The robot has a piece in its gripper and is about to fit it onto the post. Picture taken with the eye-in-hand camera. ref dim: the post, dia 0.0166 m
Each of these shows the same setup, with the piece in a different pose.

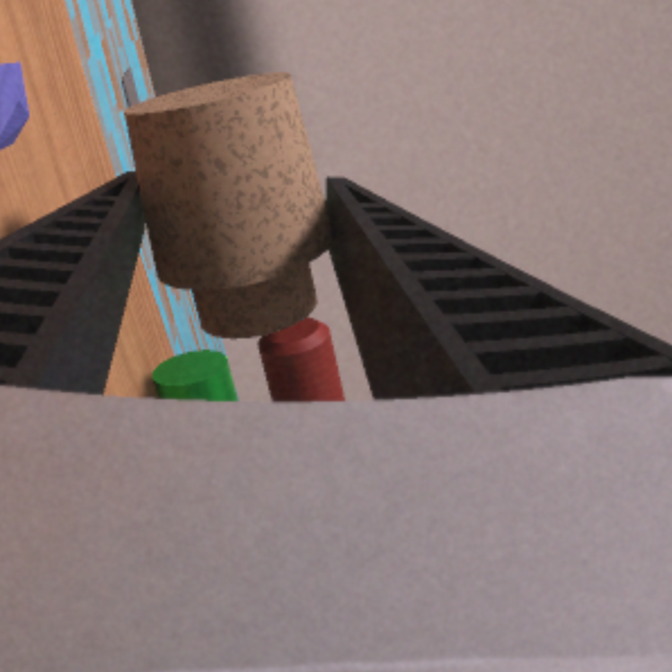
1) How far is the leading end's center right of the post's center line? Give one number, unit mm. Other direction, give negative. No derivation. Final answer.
-6.2
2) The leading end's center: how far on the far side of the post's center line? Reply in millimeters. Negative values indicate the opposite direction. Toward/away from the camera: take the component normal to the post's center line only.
-1.8
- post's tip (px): (291, 329)
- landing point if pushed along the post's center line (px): (265, 339)
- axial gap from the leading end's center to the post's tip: 6.8 mm

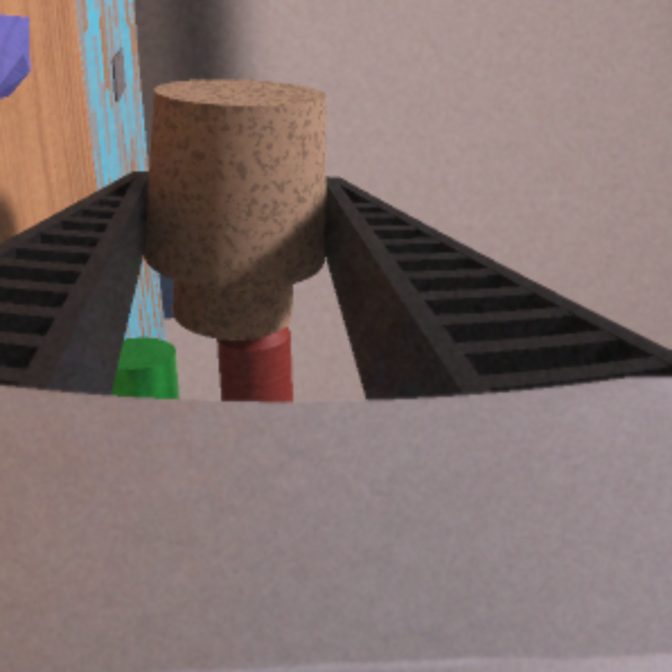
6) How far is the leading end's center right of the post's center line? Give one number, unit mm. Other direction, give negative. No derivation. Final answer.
-4.4
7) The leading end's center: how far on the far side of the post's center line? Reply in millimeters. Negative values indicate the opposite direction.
-1.4
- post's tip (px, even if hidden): (253, 326)
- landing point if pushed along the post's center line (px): (233, 330)
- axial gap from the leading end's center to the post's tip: 3.7 mm

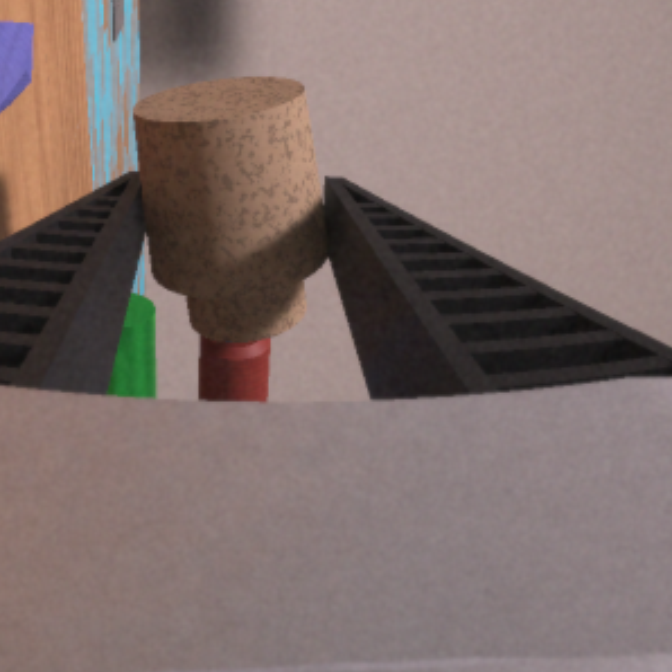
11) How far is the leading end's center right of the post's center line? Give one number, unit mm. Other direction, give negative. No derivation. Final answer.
2.8
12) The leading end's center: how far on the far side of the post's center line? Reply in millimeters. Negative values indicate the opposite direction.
-3.6
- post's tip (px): (235, 332)
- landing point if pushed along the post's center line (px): (247, 341)
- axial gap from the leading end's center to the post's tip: 7.7 mm

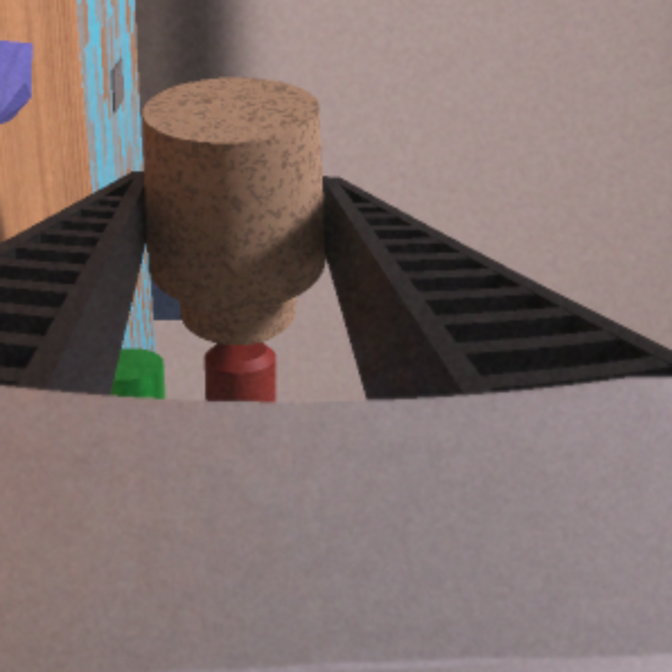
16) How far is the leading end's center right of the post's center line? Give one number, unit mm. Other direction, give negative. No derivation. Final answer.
-0.2
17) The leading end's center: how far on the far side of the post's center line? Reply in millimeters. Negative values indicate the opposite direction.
0.0
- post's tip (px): (239, 349)
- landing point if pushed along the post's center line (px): (239, 349)
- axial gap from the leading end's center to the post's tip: 9.8 mm

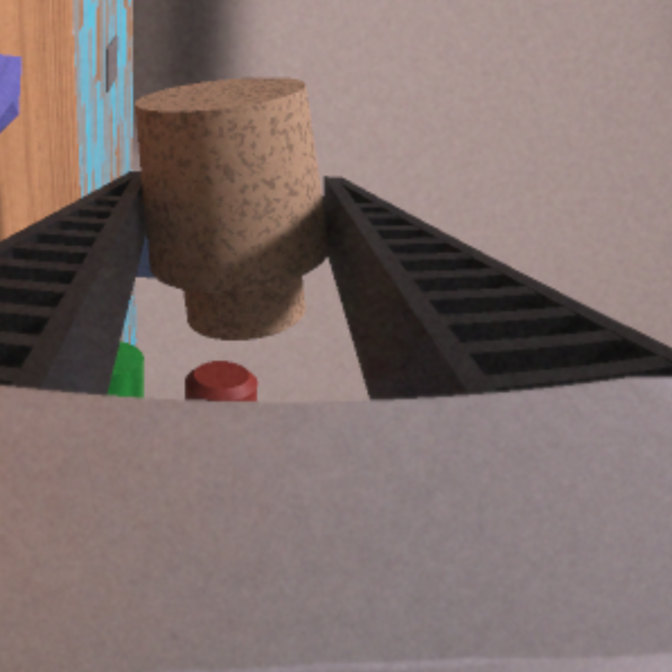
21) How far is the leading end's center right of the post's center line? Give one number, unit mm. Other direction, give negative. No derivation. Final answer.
5.0
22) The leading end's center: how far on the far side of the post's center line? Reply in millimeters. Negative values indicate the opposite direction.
1.1
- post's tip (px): (221, 374)
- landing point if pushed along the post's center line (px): (243, 372)
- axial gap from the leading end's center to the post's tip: 15.4 mm

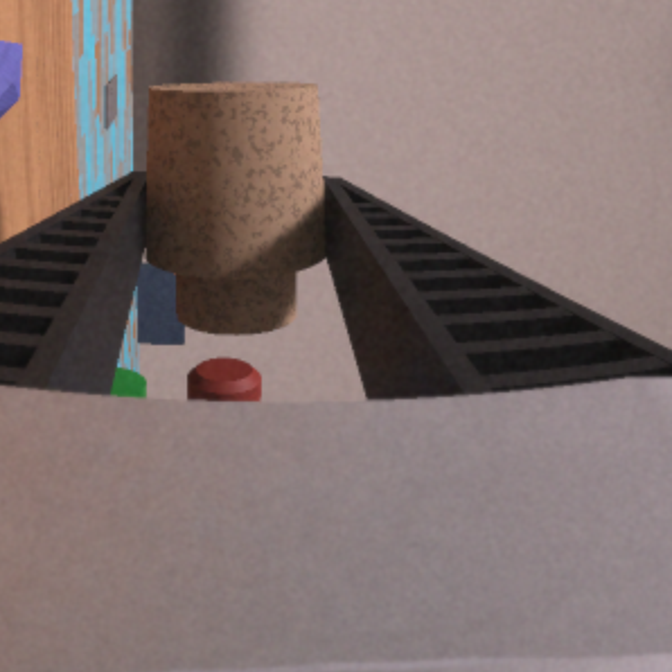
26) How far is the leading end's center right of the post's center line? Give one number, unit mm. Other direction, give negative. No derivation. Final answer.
2.5
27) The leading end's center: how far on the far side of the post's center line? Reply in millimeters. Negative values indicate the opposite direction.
0.0
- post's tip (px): (224, 369)
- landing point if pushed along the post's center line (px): (235, 369)
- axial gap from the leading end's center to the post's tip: 13.4 mm

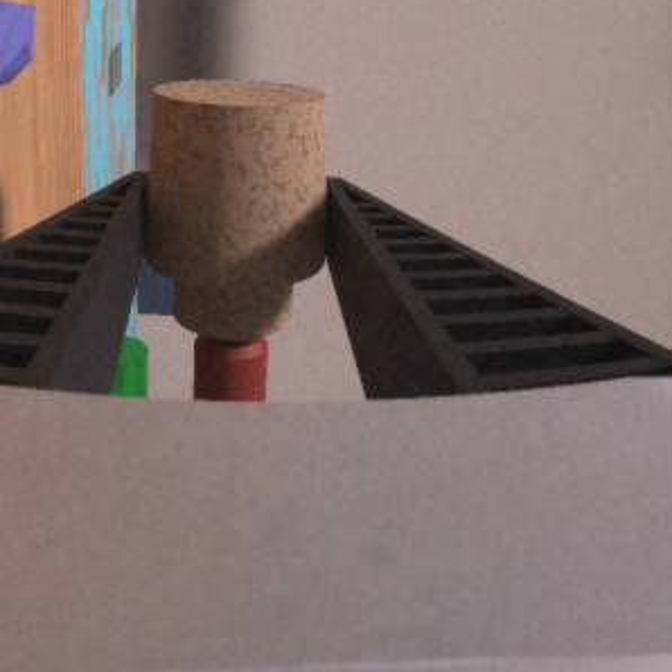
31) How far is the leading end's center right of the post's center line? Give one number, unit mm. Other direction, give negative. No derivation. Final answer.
0.0
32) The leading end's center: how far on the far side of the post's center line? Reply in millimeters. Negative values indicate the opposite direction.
0.0
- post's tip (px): (231, 335)
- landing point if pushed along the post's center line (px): (231, 335)
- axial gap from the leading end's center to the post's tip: 5.1 mm

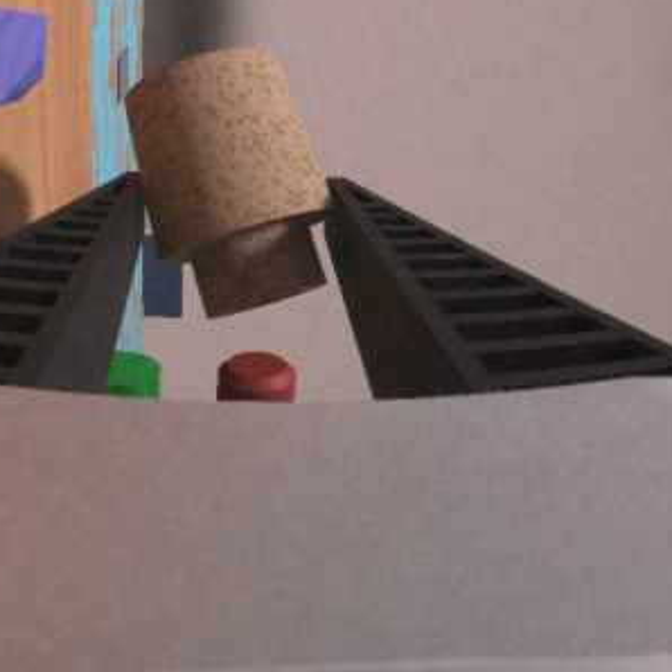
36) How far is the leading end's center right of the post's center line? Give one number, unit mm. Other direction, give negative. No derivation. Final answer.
1.5
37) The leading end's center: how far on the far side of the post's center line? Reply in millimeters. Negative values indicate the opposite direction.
2.6
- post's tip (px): (257, 364)
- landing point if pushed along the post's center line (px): (265, 359)
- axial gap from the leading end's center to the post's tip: 13.6 mm
